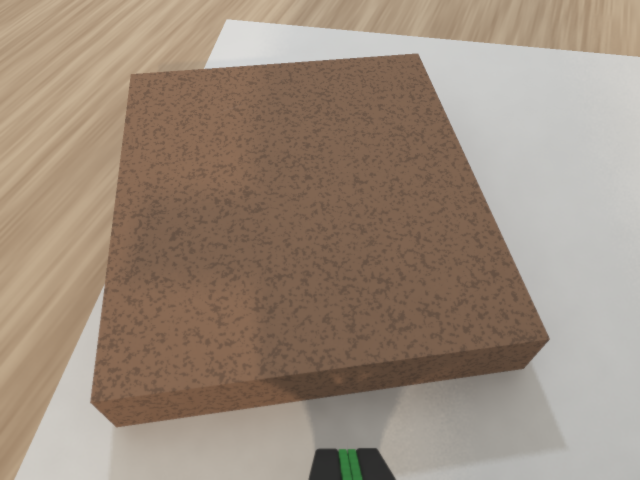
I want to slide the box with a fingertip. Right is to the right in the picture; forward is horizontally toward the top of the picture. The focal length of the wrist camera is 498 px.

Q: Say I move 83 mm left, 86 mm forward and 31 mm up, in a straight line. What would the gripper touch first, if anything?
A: The box

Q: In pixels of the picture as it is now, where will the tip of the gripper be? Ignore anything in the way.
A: [77, 151]

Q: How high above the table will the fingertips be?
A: 41 mm
